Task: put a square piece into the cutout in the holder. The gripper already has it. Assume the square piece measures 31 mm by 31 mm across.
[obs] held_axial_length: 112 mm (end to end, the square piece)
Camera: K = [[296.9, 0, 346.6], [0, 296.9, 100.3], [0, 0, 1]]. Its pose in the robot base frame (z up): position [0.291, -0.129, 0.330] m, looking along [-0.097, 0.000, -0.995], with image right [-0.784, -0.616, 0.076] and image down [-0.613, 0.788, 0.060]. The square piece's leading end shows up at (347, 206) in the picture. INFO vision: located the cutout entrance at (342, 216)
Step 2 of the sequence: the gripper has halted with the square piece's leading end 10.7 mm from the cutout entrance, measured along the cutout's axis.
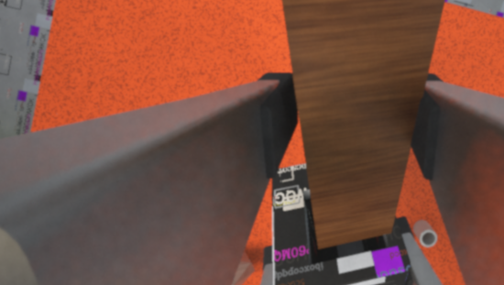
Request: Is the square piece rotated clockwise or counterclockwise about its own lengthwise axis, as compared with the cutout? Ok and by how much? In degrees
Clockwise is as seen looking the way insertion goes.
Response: counterclockwise, 1 degree

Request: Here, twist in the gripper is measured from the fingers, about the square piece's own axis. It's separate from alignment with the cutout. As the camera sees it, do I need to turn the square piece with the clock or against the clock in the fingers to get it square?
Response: with

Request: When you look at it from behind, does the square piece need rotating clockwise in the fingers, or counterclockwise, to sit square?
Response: clockwise

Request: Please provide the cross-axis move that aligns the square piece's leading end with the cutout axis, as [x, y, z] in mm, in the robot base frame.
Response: [2.2, 1.8, -0.4]

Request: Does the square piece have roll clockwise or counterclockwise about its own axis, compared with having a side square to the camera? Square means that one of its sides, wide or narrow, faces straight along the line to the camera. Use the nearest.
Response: counterclockwise

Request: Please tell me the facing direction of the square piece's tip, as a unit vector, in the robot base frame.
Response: [-0.52, 0.59, -0.62]

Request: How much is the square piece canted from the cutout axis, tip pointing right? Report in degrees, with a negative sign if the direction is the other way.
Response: -4

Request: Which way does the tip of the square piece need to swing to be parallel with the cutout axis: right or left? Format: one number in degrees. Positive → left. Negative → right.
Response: -4

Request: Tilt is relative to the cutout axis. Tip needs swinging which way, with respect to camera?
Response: Away from the camera.

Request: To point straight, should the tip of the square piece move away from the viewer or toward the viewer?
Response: away

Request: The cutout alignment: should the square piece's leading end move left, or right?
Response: left

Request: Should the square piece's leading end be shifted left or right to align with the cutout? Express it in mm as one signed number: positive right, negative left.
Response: -3

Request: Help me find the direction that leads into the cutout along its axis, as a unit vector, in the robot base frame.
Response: [-0.54, 0.52, -0.66]

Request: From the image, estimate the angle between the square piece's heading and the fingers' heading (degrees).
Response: 67 degrees

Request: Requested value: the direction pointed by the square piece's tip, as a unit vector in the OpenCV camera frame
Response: [0.00, 0.74, 0.67]

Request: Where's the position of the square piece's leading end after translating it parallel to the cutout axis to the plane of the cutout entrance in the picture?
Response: (348, 216)

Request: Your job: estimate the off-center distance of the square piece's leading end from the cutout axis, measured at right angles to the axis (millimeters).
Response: 3 mm
